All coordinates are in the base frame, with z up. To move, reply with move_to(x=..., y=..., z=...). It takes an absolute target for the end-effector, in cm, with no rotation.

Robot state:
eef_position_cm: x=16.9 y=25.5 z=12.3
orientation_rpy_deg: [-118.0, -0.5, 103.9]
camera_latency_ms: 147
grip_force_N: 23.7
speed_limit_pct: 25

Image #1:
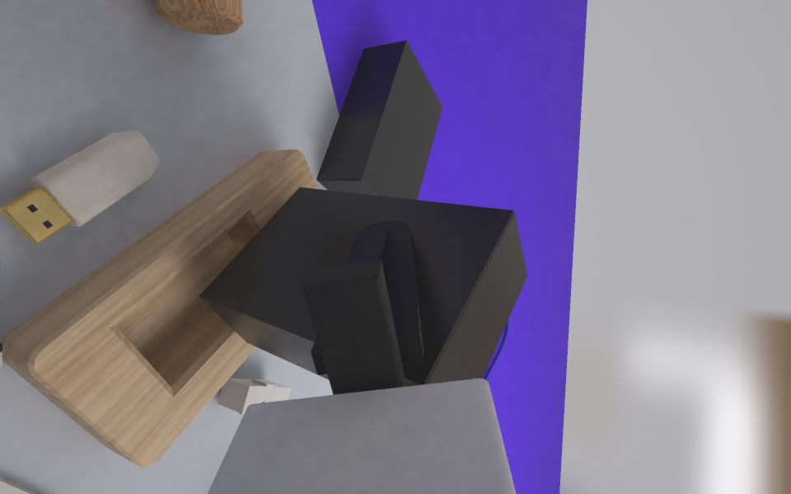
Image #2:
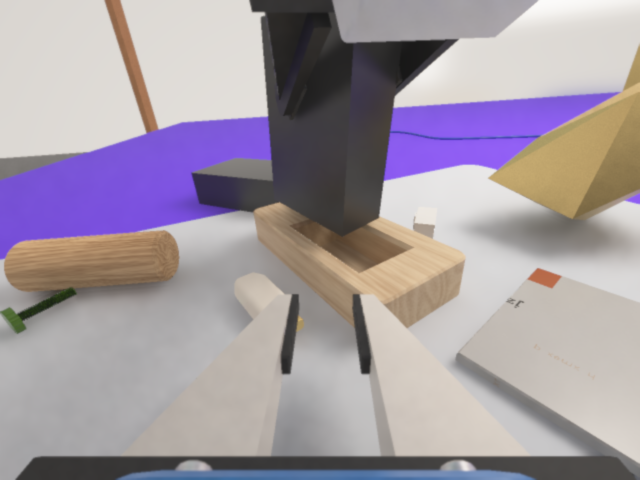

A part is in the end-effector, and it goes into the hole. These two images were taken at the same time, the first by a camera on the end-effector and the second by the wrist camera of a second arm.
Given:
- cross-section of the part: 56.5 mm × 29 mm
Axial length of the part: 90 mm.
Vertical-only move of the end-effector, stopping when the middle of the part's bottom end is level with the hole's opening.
move_to(x=16.9, y=25.5, z=11.6)
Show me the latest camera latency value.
147 ms
